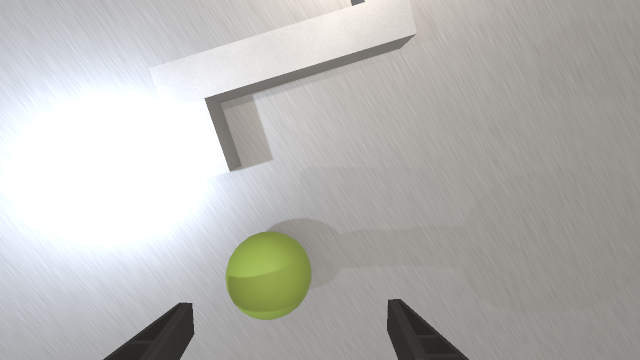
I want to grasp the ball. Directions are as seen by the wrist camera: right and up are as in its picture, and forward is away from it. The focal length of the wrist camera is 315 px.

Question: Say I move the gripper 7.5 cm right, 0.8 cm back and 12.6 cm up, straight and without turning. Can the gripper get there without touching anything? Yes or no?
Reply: Yes

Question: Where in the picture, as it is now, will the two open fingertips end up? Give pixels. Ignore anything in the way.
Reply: [377, 4] and [579, 7]

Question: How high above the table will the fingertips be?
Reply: 4.5 cm

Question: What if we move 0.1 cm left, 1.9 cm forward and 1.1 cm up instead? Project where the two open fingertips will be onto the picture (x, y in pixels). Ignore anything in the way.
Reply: [208, 278] and [377, 275]

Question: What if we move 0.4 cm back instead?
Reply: [190, 322] and [389, 318]
